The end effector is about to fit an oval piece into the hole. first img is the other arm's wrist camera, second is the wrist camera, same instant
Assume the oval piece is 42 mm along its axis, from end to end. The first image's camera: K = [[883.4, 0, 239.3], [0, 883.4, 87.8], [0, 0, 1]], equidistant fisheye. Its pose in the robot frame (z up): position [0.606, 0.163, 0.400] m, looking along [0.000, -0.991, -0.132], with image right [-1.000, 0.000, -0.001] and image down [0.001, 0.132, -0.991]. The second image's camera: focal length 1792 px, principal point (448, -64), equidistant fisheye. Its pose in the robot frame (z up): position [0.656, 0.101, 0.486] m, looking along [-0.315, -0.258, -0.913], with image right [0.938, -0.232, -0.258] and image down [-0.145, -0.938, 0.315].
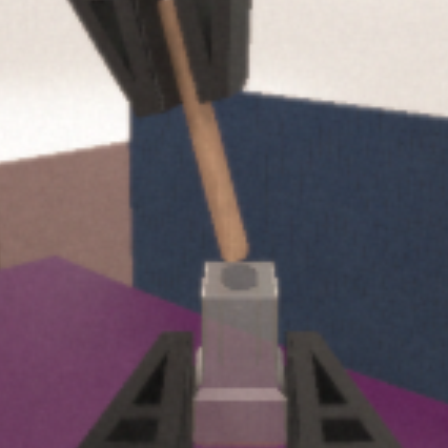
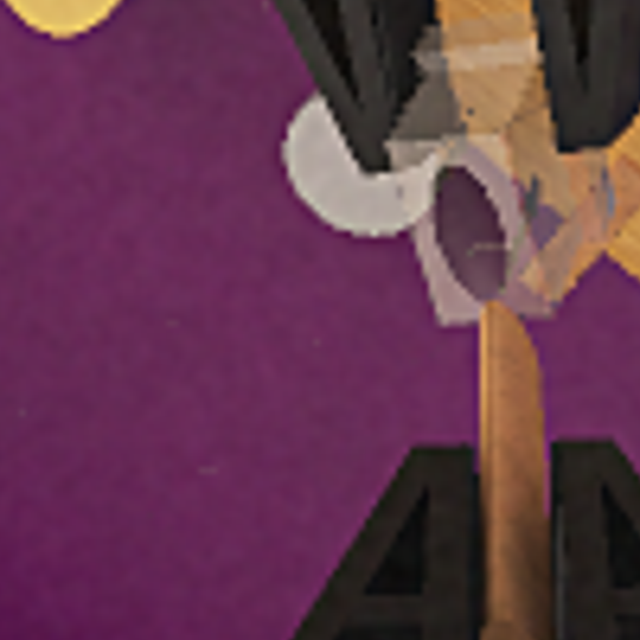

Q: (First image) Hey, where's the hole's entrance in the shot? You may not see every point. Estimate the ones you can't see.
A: (239, 277)
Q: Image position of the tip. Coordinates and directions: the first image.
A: (235, 251)
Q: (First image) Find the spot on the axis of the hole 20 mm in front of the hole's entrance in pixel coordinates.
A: (239, 146)
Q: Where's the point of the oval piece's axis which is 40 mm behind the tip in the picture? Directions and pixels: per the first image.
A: (174, 13)
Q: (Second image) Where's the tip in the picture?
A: (510, 356)
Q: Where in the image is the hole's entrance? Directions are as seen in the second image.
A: (469, 234)
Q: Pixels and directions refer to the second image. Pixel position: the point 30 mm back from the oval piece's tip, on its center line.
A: (517, 568)
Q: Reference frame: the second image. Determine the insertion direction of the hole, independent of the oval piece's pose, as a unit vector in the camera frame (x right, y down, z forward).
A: [0.25, -0.37, 0.90]
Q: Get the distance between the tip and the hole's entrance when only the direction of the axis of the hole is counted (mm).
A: 0.7 mm
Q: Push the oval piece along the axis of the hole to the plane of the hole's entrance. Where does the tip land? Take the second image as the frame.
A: (511, 351)
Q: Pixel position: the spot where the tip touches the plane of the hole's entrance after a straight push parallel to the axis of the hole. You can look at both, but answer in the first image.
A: (235, 255)
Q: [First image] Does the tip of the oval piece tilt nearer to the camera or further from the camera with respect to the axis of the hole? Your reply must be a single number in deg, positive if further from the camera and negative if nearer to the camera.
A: 0
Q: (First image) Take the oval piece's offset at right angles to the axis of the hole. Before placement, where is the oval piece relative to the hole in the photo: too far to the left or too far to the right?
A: It's too far to the left.
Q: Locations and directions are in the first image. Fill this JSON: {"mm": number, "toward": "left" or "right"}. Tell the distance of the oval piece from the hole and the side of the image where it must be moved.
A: {"mm": 0.7, "toward": "right"}
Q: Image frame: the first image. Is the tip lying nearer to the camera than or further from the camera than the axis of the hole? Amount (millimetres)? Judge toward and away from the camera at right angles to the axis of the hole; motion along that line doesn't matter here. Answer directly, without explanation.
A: Further, 12.4 mm
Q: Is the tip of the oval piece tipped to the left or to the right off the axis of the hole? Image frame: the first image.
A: Right
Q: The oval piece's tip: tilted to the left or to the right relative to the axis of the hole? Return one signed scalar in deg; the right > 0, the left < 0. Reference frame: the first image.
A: 14
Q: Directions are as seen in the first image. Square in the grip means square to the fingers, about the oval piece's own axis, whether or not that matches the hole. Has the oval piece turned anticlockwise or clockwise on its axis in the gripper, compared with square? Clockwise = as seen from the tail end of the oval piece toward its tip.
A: Anticlockwise
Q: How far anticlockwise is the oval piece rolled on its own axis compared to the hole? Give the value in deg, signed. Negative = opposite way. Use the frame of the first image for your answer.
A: 3
